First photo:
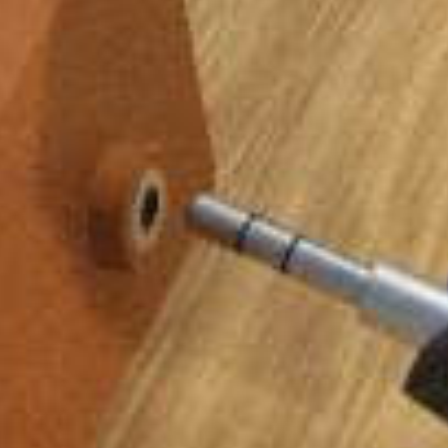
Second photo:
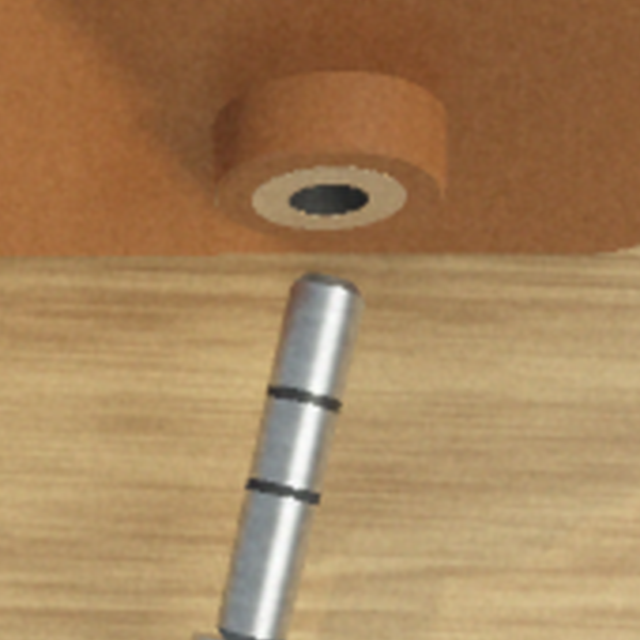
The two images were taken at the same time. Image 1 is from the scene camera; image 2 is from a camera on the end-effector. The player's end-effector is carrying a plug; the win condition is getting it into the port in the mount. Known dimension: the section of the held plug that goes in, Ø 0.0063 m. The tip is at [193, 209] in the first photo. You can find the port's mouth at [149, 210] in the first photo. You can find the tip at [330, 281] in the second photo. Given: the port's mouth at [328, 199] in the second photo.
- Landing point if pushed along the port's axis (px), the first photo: [148, 203]
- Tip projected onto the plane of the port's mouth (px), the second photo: [331, 193]
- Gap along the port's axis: 6.9 mm
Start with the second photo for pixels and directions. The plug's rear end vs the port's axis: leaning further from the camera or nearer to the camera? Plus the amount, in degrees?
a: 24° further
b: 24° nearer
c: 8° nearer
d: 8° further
d
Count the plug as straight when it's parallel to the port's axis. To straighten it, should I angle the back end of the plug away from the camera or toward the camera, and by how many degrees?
Toward the camera, 8 degrees
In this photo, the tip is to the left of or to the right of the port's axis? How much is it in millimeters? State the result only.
Right, 0.2 mm
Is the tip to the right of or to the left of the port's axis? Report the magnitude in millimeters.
Right, 0.2 mm
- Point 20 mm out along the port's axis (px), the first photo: [280, 229]
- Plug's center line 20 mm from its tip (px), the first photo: [313, 264]
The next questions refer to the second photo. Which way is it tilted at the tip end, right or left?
right
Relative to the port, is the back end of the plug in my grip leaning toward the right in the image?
No
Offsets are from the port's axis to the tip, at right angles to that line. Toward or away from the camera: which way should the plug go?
Away from the camera
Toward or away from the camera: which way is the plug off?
Toward the camera
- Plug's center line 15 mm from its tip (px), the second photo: [288, 468]
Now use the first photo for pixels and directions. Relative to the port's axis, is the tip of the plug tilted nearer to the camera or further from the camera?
Further
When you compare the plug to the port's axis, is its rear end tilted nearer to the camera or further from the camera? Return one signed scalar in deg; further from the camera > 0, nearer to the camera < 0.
-3
